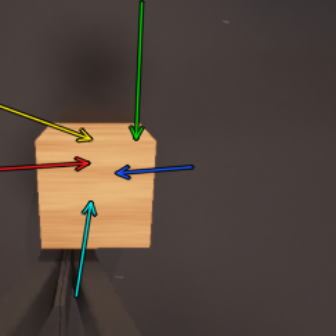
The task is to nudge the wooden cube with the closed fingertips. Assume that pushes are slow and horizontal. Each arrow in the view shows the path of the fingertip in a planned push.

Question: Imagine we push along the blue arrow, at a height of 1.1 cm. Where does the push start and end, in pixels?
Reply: From [191, 167] to [117, 173]

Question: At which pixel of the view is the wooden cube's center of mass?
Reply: [95, 179]

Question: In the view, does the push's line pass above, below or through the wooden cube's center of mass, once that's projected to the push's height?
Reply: Through it

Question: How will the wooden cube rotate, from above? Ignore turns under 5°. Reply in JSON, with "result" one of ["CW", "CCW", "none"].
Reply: {"result": "none"}
